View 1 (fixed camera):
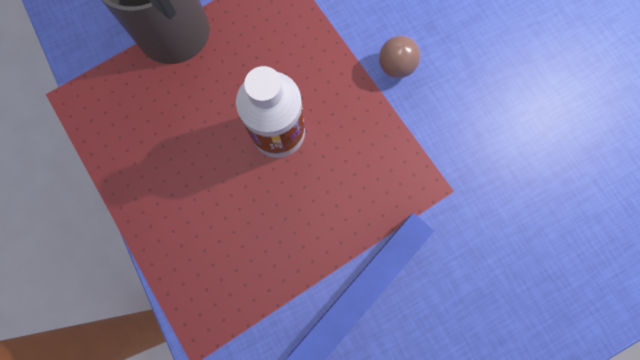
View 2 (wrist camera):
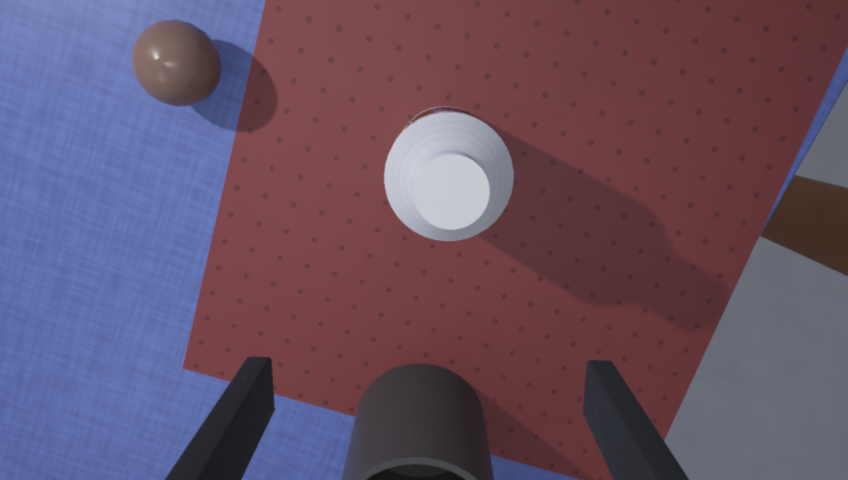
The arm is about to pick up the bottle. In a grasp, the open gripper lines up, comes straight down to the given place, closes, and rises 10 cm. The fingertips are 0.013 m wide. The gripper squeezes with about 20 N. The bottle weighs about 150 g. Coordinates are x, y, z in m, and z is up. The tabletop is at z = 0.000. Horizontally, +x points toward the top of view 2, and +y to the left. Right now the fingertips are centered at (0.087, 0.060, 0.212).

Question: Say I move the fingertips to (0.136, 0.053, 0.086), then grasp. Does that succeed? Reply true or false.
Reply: false
